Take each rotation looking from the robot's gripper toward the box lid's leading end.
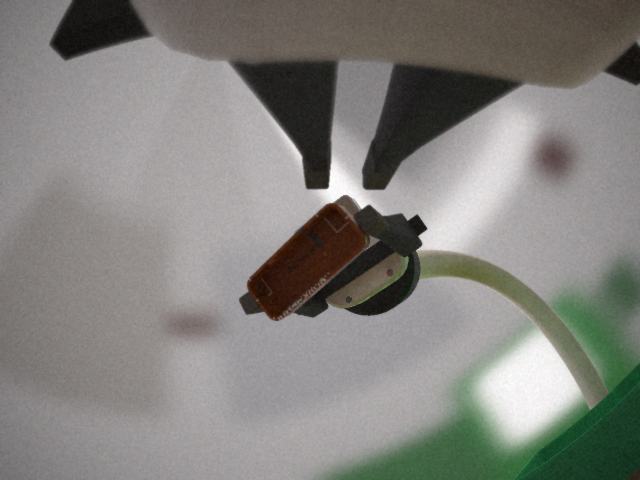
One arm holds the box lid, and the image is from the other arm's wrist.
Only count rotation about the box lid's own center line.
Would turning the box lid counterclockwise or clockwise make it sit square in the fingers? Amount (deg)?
Counterclockwise, 6.8°

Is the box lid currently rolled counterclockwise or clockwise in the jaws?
Clockwise
